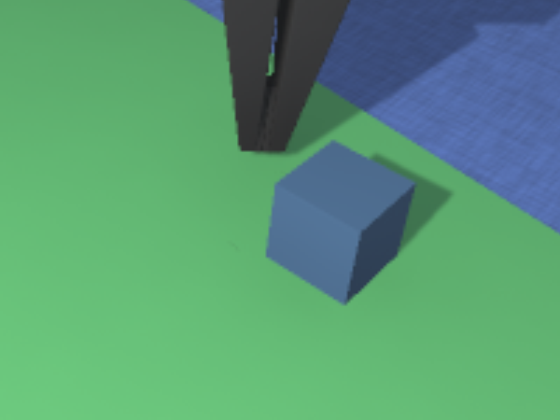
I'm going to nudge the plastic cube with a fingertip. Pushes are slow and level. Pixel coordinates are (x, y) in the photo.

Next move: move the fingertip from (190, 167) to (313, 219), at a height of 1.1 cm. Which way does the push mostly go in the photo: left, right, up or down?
right

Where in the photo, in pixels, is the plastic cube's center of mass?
(338, 220)

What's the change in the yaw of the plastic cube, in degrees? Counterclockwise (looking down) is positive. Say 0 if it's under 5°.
0
